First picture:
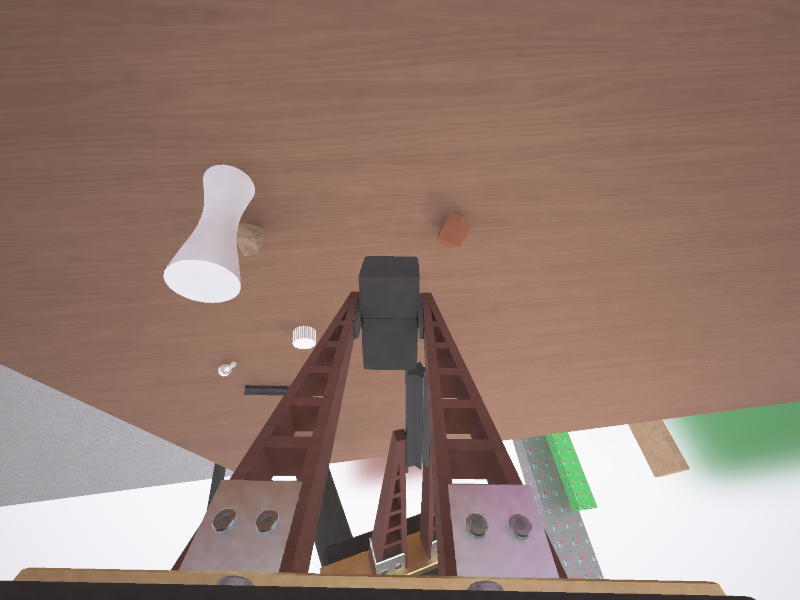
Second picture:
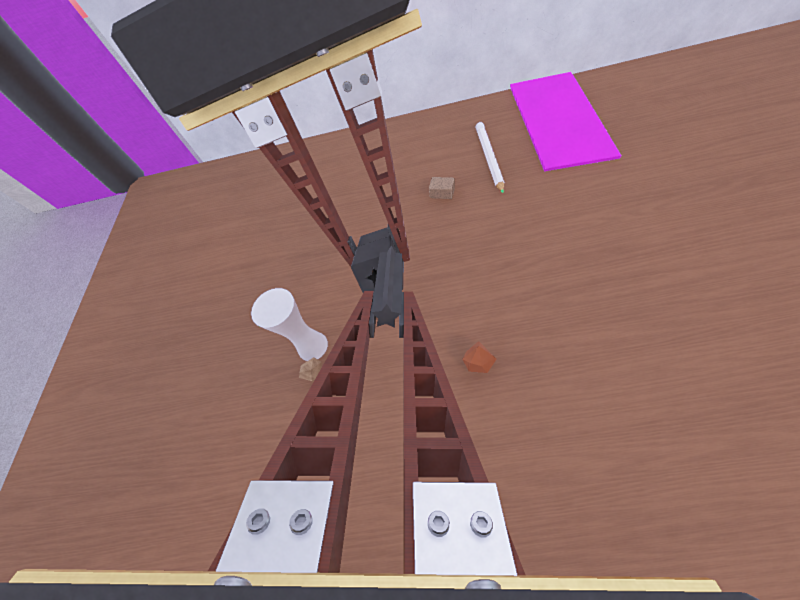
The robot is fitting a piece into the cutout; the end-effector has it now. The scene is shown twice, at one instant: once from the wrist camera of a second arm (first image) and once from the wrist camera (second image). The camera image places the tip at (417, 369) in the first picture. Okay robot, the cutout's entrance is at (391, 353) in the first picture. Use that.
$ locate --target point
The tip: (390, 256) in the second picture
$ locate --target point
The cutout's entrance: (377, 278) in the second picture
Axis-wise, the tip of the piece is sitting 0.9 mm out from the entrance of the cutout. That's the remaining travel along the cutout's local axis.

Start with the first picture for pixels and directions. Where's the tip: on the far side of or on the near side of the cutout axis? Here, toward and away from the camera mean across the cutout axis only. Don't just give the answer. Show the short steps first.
The first picture: tip at (417, 369), cutout at (391, 353)
The second picture: tip at (390, 256), cutout at (377, 278)
Let g be the gap along the axis, d the offset away from the first picture's camera, and s the offset to the right in the first picture
s ≈ 11.6 mm
In the first picture it looks 6.9 mm out along the axis: 0.81 g - 0.58 d + 0.03 s = 6.9
In the second picture it looks -12.3 mm out along the axis: 0.49 g + 0.76 d - 0.43 s = -12.3
Solving: g = 0.8 mm, d = -10.2 mm
So: near side

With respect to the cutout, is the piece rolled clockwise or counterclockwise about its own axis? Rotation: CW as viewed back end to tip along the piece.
clockwise

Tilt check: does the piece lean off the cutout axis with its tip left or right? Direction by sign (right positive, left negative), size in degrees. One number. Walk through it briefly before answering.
Tip at (417, 369)
50 mm back along its center line: (416, 451)
If it were straight, that would be at (414, 451)
The difference has a component of 1.6 px right
At about 2.04 px/mm, that's 1.6 / 2.04 = 0.8 mm
Its back end leans asin(0.8 / 50) = 1° that way, so its tip points left
So: -1

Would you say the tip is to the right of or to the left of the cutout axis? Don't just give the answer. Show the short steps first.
Tip at (417, 369), cutout at (391, 353)
Gap along the axis ≈ 0.9 mm
Pushed straight in, it lands at (417, 367)
Its miss has a component of 26.6 px right
Scale that way ≈ 2.28 px/mm
Offset = 26.6 / 2.28 = 11.7 mm
So: right
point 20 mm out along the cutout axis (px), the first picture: (391, 387)
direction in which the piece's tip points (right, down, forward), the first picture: [-0.01, -0.90, -0.44]
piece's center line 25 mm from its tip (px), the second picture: (389, 279)
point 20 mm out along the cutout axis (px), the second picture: (374, 297)
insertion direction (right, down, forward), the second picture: [0.02, -0.54, 0.84]
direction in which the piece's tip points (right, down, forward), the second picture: [0.01, -0.53, 0.85]
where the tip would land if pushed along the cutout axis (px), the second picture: (390, 255)
